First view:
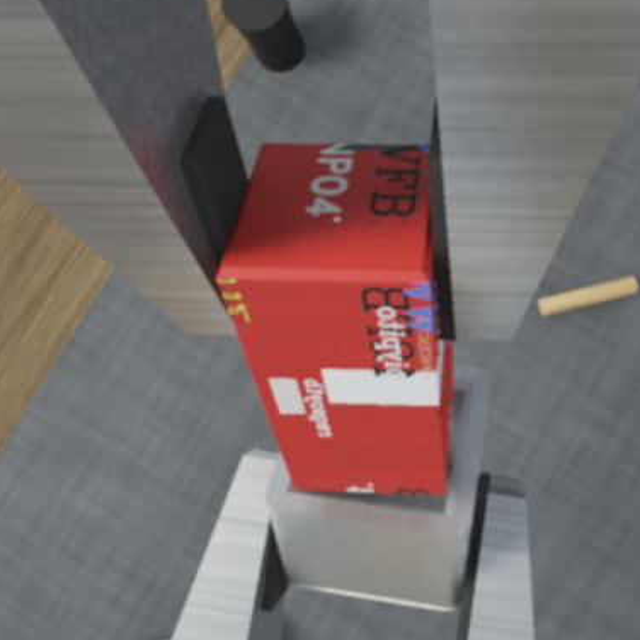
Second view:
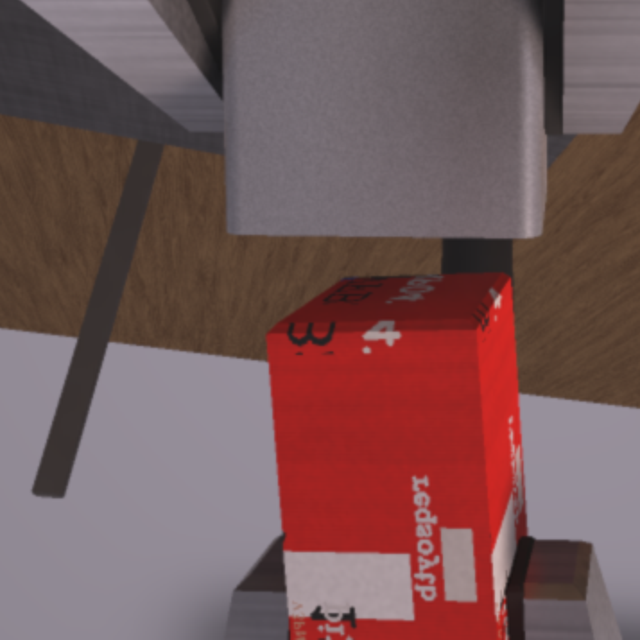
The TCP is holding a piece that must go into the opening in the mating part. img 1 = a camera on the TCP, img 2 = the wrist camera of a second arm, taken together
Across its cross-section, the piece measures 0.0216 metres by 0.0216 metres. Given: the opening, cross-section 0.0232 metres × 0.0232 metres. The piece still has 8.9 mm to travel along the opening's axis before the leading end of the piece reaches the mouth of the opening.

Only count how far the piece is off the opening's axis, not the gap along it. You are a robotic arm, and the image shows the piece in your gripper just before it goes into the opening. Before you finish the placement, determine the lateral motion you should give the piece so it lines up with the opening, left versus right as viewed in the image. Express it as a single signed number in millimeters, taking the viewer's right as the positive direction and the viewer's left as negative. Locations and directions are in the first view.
+1 mm
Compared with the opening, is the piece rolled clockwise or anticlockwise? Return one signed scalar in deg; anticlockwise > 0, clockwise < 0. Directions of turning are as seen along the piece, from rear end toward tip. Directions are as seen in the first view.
6
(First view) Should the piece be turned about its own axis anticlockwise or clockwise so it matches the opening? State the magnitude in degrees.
clockwise, 6 degrees
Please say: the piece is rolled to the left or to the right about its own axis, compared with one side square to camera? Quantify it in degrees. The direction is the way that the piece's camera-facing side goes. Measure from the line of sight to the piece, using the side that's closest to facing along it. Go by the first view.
left, 15 degrees
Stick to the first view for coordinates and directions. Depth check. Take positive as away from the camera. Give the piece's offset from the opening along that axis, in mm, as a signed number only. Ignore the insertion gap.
-5
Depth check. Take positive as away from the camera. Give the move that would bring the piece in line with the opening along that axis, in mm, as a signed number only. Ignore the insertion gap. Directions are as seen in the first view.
+5
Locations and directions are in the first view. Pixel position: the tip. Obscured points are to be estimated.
(378, 429)
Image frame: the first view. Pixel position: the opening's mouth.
(385, 433)
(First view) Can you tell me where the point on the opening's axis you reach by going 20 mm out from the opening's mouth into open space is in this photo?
(383, 358)
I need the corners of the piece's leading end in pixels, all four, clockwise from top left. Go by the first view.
(323, 374), (448, 377), (440, 491), (301, 487)
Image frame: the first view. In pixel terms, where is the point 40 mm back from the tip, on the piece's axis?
(344, 241)
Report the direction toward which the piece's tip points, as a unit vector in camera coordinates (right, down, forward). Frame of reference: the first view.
[0.03, 0.65, 0.76]
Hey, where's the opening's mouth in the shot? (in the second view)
(407, 208)
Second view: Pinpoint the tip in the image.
(399, 295)
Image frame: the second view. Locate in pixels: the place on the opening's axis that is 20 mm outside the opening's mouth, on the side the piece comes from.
(408, 376)
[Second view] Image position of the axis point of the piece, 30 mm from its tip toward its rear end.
(418, 558)
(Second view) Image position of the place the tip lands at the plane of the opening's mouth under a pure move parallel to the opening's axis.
(398, 216)
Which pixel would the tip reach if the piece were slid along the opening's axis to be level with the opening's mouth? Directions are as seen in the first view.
(379, 460)
